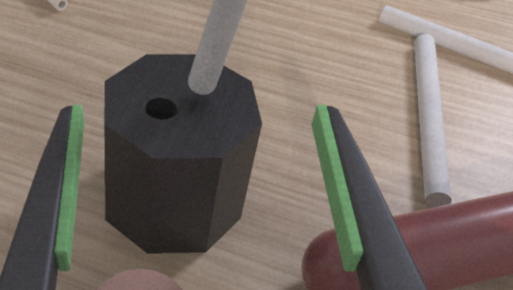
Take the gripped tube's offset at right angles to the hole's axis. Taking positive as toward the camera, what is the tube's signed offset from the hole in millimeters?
-6.5 mm
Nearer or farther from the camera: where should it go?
nearer
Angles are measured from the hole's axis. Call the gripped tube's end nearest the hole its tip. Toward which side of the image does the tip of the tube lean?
Left
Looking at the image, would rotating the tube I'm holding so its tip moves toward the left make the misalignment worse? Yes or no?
Yes
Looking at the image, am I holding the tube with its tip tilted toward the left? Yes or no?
Yes
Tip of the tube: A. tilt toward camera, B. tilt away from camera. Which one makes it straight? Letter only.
A
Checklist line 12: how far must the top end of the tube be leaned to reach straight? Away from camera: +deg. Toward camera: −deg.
5°
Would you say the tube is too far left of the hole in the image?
No
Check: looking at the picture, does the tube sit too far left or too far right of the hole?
Too far right
